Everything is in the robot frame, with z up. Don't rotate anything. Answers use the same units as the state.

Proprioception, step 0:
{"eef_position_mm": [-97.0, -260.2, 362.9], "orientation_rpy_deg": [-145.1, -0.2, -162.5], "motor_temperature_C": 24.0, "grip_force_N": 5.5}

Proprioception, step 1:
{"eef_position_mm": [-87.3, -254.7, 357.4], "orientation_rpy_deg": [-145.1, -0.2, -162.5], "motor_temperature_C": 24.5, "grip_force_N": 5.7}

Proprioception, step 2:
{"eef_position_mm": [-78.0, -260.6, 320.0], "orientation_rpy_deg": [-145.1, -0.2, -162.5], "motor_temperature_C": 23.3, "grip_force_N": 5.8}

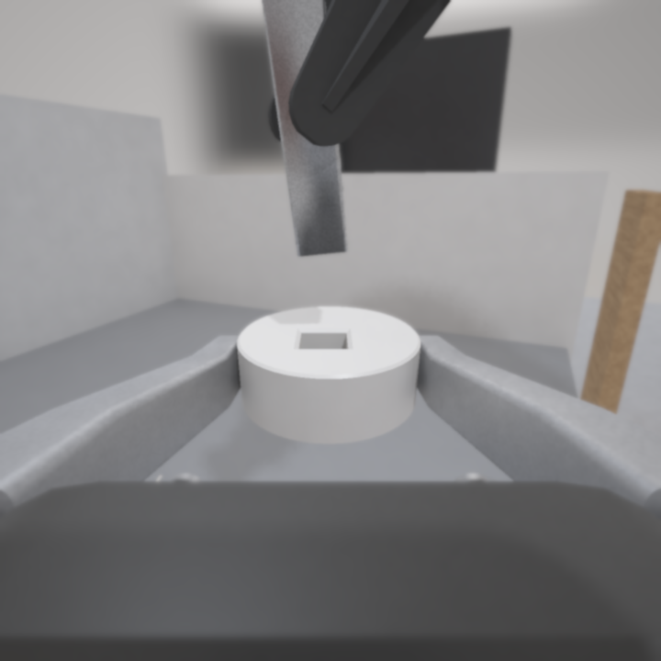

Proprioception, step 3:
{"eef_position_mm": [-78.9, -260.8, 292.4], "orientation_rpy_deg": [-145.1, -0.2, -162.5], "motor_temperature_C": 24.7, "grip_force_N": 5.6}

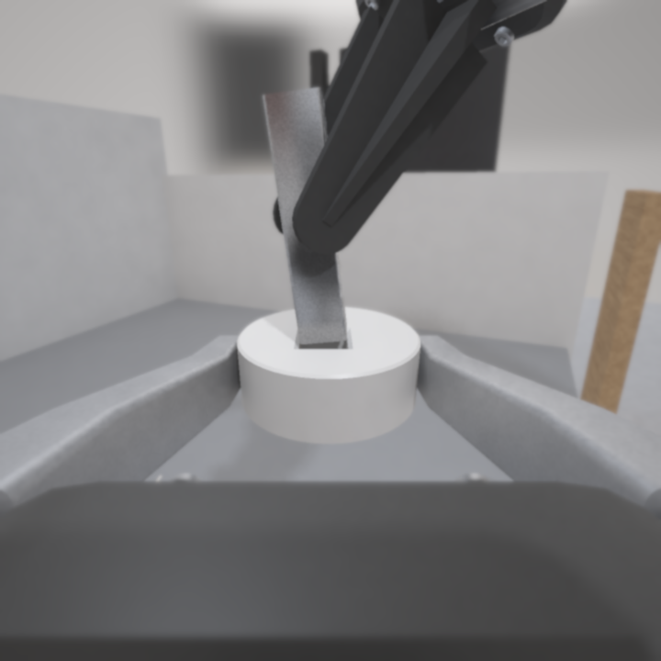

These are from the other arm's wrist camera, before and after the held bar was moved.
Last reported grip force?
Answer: 5.6 N
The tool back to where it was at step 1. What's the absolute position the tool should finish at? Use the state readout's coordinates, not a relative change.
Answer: [-87.3, -254.7, 357.4]
